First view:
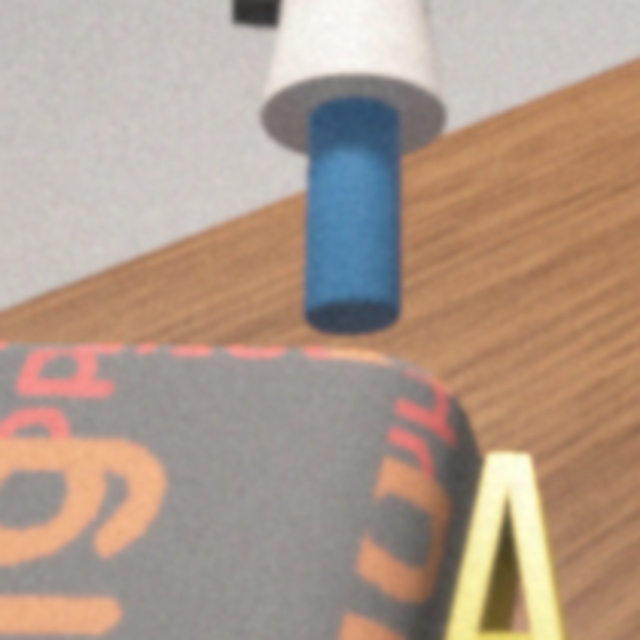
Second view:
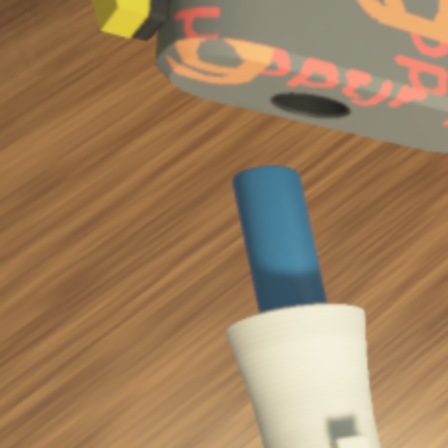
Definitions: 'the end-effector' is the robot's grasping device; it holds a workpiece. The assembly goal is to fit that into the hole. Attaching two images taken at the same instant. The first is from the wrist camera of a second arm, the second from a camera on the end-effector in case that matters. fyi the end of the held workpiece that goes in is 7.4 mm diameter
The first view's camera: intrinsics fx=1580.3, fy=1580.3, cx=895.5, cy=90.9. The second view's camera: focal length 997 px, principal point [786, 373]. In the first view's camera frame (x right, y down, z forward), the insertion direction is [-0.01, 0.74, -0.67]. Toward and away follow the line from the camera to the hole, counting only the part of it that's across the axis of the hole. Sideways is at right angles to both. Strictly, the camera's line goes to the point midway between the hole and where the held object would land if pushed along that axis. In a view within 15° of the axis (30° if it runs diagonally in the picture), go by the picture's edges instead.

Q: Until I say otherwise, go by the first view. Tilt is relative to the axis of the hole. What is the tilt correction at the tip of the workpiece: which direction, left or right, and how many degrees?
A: Left, 13°
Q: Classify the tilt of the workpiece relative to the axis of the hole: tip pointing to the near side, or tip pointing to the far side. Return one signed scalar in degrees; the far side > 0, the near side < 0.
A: 7
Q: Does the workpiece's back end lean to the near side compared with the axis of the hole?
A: Yes
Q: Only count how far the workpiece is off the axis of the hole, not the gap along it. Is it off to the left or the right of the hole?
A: right
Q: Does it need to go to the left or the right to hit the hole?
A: left
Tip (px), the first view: [352, 318]
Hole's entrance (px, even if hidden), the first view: [258, 423]
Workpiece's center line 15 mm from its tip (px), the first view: [354, 151]
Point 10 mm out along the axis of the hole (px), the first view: [294, 310]
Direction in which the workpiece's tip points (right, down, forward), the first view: [0.16, 0.85, -0.50]
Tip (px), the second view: [266, 177]
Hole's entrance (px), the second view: [311, 106]
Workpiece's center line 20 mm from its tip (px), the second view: [300, 338]
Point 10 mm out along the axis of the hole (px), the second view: [307, 186]
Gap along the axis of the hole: 9.7 mm
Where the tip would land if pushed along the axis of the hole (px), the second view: [270, 97]
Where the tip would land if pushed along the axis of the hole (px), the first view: [321, 428]
